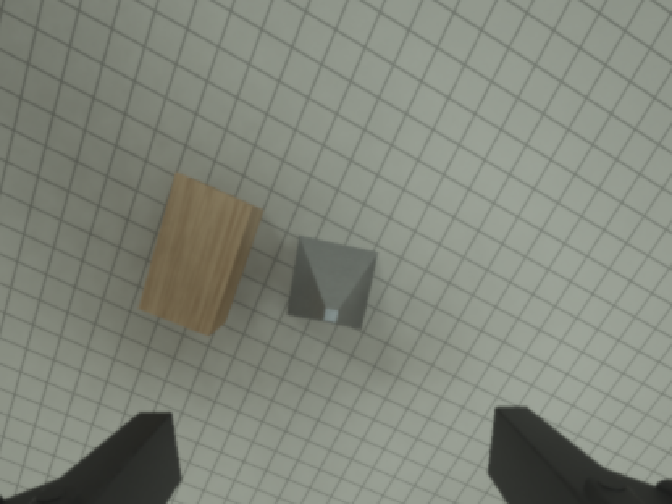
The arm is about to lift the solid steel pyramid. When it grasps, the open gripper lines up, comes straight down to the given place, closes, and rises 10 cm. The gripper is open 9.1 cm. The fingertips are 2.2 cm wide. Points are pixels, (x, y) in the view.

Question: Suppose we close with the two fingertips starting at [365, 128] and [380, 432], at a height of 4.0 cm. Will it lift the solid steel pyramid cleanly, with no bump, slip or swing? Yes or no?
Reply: Yes
